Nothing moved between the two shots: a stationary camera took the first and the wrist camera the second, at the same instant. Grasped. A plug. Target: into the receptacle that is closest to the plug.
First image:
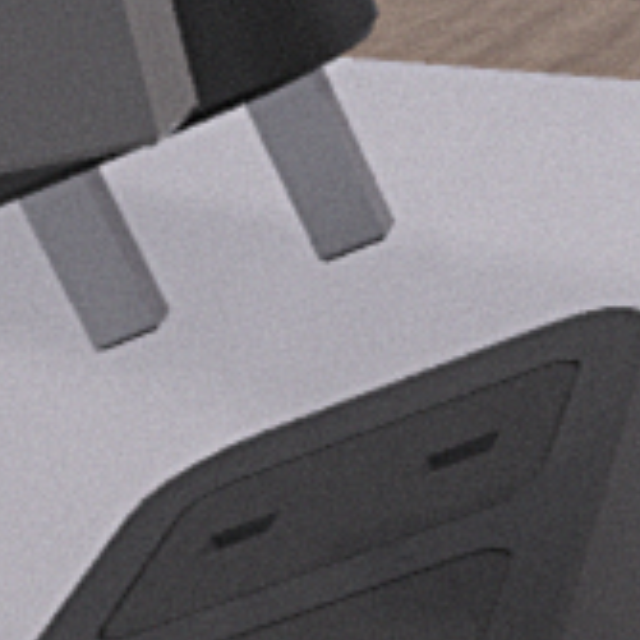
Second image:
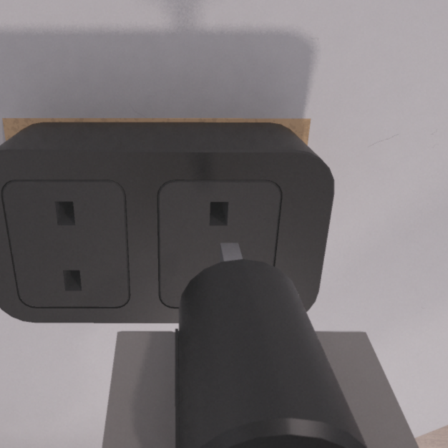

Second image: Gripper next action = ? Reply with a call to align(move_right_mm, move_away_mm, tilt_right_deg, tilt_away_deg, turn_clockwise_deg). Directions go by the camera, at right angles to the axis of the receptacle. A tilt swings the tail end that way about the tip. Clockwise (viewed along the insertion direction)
align(-0.1, 0.0, 0, 0, 0)

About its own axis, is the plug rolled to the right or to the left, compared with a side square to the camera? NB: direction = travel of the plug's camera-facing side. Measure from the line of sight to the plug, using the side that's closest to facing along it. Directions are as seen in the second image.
Right
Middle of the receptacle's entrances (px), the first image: (346, 494)
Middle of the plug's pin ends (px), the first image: (246, 291)
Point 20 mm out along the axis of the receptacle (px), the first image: (247, 293)
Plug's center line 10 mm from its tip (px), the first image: (194, 186)
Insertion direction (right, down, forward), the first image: [0.40, 0.87, 0.29]
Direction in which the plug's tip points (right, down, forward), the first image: [0.40, 0.87, 0.29]
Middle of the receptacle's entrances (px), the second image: (217, 248)
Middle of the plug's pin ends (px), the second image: (226, 293)
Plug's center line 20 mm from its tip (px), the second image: (238, 360)
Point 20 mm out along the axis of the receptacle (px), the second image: (225, 293)
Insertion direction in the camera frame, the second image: [0.00, -0.36, 0.93]
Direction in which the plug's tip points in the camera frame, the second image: [0.00, -0.36, 0.93]
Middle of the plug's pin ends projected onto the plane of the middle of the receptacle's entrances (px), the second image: (217, 248)
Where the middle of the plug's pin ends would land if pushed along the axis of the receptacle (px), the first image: (346, 494)
